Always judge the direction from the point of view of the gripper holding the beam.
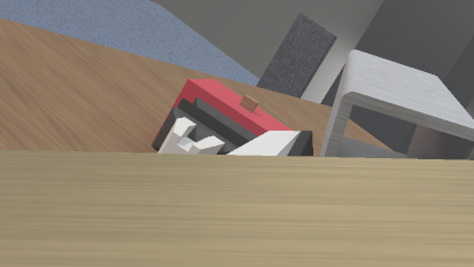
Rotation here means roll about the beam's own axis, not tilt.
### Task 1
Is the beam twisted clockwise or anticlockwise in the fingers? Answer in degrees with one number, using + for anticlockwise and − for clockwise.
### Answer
-17
